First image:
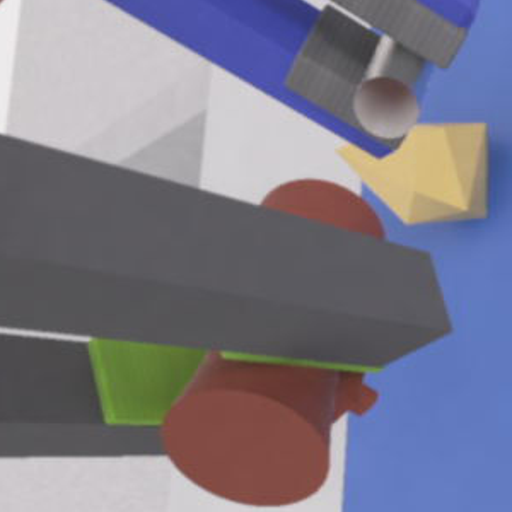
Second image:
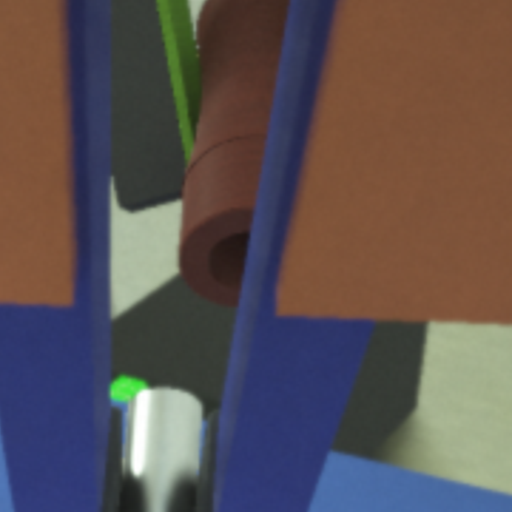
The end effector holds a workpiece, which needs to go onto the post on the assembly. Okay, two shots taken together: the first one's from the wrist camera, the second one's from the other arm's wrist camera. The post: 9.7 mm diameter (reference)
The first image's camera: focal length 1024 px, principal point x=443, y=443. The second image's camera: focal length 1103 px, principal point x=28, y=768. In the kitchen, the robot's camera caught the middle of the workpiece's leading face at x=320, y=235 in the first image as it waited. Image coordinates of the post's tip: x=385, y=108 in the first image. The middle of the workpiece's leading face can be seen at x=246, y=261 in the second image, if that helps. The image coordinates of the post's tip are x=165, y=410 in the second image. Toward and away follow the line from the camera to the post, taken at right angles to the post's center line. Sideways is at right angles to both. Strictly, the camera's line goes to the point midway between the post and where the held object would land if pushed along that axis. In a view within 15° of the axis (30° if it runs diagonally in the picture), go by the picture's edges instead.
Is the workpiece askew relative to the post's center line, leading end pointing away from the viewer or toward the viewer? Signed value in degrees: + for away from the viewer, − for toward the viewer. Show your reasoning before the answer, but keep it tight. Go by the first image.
Leading end at x=320, y=235
30 mm back along its center line: x=269, y=383
If it were straight, that would be at x=259, y=377
The difference has a component of 1.7 px away from the viewer
At about 5.89 px/mm, that's 1.7 / 5.89 = 0.3 mm
Its rear end leans asin(0.3 / 30) = 1° that way, so its leading end points toward the viewer
Answer: -1
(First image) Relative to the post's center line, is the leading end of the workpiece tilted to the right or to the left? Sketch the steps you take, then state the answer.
Leading end at x=320, y=235
30 mm back along its center line: x=269, y=383
If it were straight, that would be at x=259, y=377
The difference has a component of 10.9 px to the right
At about 8.58 px/mm, that's 10.9 / 8.58 = 1.3 mm
Its rear end leans asin(1.3 / 30) = 2° that way, so its leading end points to the left
Answer: left
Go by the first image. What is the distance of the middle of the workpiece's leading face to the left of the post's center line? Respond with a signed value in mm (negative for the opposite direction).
1.5
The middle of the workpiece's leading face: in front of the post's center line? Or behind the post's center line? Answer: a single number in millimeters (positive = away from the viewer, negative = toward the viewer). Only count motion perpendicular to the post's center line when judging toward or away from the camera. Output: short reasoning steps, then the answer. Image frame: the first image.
The first image: leading end at x=320, y=235, post at x=385, y=108
The second image: leading end at x=246, y=261, post at x=165, y=410
Let g be the gap along the axis, d the offset away from the first image's camera, and s the offset to the right in the first image
s ≈ -1.5 mm
In the first image it looks 19.1 mm out along the axis: 0.49 g + 0.87 d + 0.01 s = 19.1
In the second image it looks 19.4 mm out along the axis: 0.84 g - 0.06 d - 0.54 s = 19.4
Solving: g = 22.8 mm, d = 9.1 mm
Answer: 9.1
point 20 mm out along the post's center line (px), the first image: x=356, y=178
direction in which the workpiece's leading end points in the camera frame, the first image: [0.12, -0.72, 0.68]
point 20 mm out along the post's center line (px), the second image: x=175, y=279
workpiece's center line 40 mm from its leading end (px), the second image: x=261, y=34
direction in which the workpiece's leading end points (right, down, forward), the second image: [-0.11, 0.95, -0.29]
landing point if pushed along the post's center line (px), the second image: x=236, y=411
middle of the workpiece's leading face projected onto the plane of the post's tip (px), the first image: x=356, y=152
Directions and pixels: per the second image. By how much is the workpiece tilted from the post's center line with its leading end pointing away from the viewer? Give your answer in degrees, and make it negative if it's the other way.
-2
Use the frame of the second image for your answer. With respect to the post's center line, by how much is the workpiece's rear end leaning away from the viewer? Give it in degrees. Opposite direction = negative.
2
